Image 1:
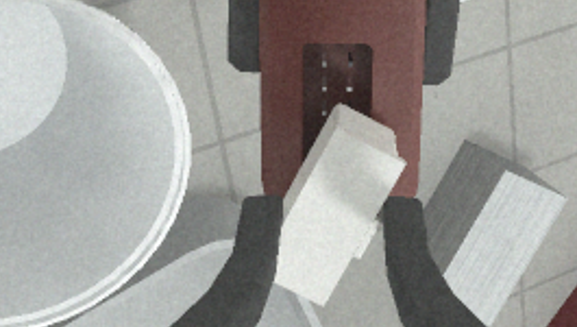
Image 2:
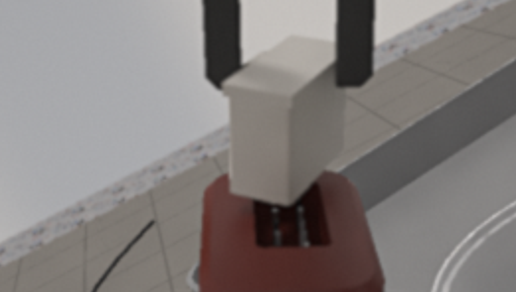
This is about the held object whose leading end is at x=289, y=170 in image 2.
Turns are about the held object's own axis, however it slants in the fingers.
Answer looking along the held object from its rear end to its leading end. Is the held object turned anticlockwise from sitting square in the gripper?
No
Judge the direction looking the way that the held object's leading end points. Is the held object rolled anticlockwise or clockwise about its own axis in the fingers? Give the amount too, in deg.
27° clockwise
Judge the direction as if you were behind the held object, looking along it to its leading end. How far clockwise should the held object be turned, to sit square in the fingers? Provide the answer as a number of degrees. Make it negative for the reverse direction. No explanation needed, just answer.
-27
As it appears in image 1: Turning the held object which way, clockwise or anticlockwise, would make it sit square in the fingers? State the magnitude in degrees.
27° anticlockwise
